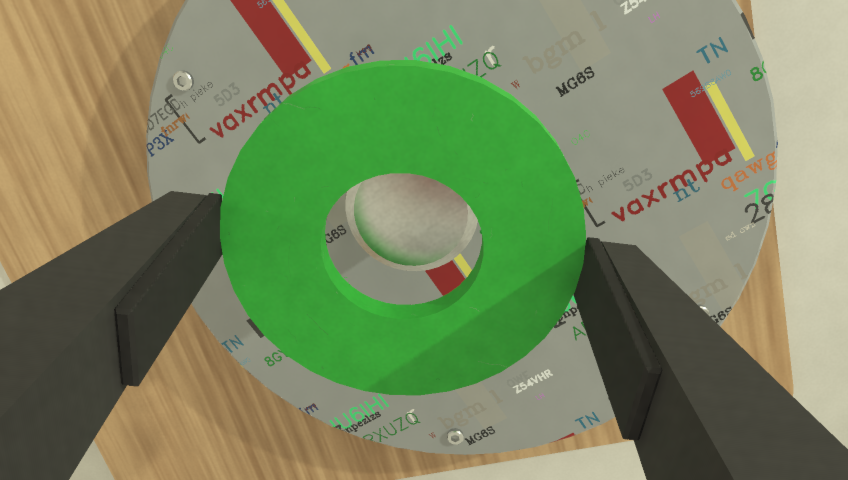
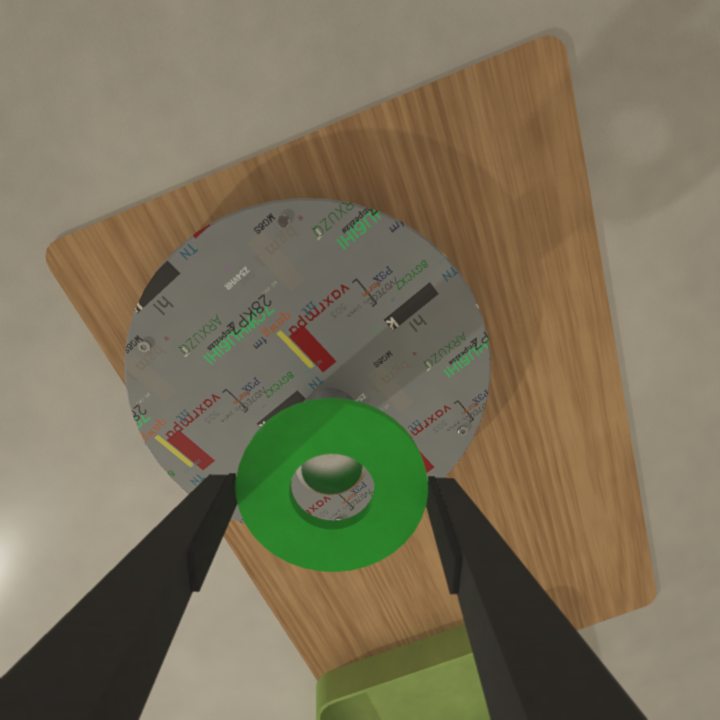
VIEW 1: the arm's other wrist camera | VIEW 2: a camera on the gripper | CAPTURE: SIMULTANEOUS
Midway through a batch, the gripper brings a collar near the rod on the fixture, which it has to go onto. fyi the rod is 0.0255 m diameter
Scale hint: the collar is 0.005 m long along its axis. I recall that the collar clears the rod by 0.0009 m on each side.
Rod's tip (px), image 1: (410, 213)
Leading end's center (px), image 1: (403, 237)
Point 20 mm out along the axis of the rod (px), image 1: (396, 253)
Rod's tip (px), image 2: (332, 469)
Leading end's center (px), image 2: (332, 484)
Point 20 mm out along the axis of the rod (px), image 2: (333, 506)
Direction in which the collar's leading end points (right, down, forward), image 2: [-0.02, -0.28, 0.96]
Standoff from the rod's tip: 10.2 mm
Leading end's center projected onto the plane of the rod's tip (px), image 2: (331, 466)
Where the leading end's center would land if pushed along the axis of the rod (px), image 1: (410, 218)
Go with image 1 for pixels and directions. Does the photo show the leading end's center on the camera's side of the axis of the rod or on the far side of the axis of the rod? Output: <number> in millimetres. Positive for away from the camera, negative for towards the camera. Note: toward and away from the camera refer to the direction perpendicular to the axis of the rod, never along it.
1.0
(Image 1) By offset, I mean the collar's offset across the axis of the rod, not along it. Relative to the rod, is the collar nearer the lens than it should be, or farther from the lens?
Farther
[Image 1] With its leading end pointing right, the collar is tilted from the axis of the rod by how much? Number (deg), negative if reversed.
-5
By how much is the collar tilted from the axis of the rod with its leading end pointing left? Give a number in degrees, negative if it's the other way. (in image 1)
5
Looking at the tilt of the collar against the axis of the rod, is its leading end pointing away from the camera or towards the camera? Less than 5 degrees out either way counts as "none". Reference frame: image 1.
none
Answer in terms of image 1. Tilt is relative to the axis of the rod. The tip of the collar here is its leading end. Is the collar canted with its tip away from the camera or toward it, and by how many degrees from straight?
Tip toward the camera, 3°
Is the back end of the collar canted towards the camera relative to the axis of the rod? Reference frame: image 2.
Yes
